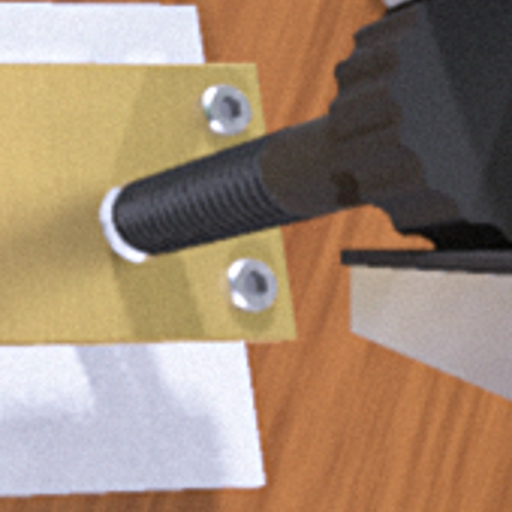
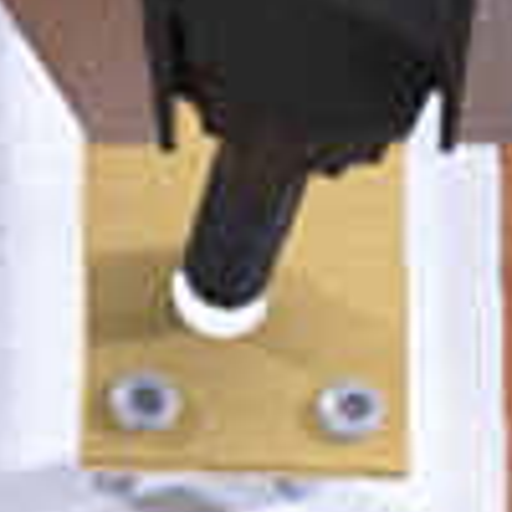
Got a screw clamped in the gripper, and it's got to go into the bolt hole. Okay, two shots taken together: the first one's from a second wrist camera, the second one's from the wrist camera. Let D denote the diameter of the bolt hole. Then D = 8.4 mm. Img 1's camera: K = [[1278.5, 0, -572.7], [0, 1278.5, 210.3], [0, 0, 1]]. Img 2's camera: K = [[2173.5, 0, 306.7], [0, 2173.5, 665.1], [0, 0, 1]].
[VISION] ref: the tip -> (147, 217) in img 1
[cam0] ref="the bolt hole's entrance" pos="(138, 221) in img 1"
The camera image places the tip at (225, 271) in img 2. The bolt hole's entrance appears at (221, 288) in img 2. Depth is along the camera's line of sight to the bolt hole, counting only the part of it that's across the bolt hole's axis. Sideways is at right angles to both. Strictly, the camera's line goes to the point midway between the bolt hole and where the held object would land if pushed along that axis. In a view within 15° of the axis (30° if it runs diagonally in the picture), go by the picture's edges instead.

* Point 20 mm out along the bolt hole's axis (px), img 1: (293, 181)
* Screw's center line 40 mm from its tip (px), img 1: (483, 118)
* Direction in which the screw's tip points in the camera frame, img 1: [-0.03, 0.18, 0.98]
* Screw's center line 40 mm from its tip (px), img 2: (306, 40)
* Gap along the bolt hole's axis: 0.0025 m
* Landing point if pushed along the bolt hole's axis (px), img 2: (221, 279)
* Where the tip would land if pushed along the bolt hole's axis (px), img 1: (131, 222)

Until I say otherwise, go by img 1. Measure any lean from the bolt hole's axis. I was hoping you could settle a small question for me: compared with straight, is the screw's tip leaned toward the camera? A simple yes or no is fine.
No

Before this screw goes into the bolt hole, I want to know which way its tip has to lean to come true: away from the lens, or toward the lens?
Toward the lens
